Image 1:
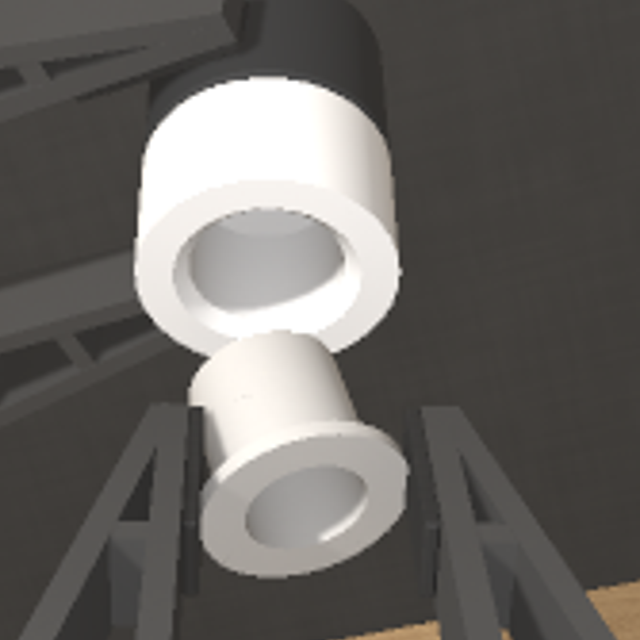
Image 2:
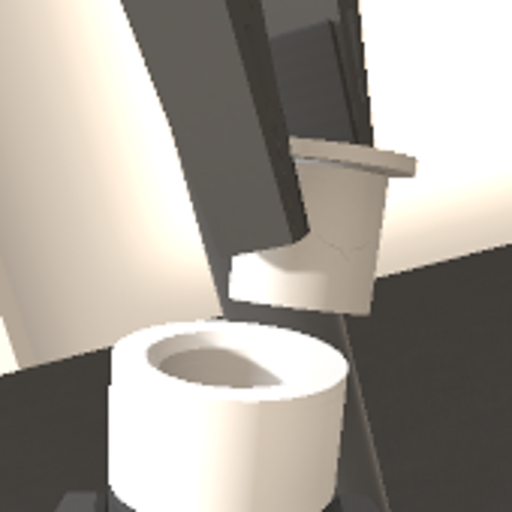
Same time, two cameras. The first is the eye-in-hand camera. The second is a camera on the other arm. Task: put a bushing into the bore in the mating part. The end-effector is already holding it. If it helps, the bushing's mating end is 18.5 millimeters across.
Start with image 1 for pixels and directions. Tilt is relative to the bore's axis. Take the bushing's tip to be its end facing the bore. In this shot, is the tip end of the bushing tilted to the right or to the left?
It's tilted to the left.
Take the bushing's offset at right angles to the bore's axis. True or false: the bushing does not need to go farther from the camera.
True
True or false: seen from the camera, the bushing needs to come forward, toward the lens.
True
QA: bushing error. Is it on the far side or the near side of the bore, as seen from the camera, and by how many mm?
Far side, 9 mm
